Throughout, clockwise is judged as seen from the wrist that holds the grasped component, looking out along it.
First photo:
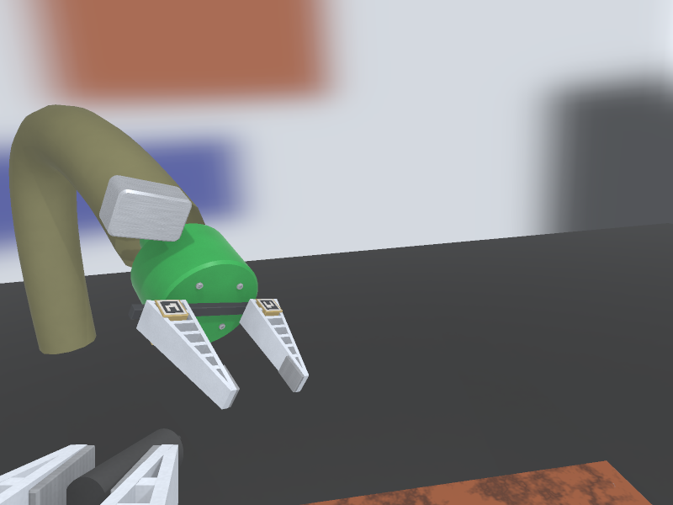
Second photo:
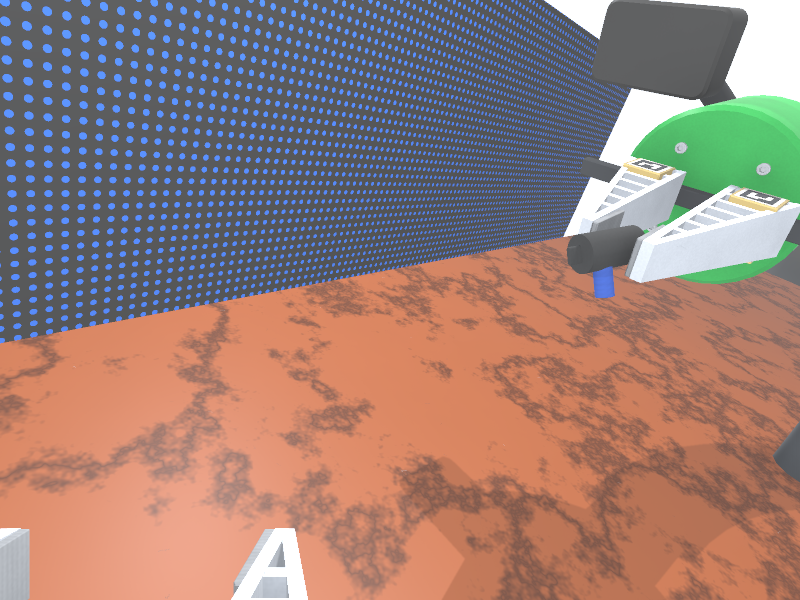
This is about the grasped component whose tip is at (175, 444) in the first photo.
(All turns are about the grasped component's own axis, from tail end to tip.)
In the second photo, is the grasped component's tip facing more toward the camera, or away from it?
toward
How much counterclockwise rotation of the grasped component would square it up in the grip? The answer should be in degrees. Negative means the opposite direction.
27
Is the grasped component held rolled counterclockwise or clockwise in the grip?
clockwise
